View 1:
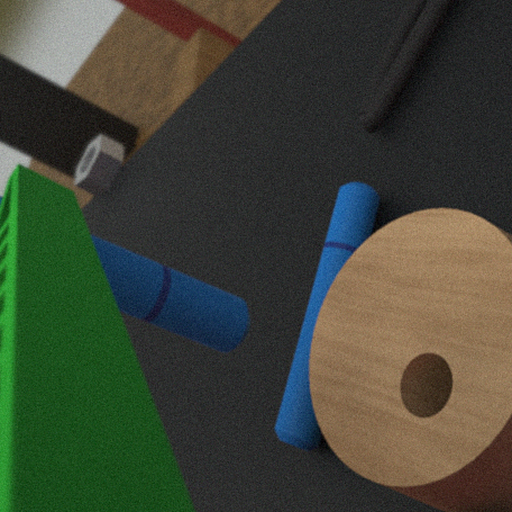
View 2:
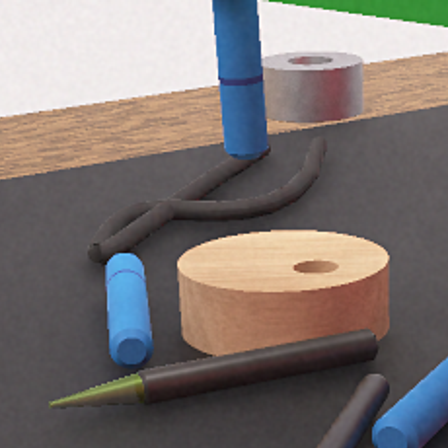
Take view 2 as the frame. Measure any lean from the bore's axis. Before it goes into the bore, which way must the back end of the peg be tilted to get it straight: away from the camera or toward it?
The back end must be tilted 2° away from the camera.
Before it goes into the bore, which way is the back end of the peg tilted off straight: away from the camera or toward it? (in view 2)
The back end is tilted 2° toward the camera.
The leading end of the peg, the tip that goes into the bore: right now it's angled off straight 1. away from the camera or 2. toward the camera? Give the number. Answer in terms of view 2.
1
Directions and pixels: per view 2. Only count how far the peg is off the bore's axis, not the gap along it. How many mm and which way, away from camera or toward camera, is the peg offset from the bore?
4.0 mm toward the camera.
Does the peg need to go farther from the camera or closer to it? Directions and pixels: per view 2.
Farther from the camera, by 4.0 mm.
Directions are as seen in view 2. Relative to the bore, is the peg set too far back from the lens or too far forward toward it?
Too far forward toward the lens, 4.0 mm.
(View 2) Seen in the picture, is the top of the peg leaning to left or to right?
left
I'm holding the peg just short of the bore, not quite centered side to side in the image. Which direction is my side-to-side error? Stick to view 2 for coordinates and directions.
Leftward.
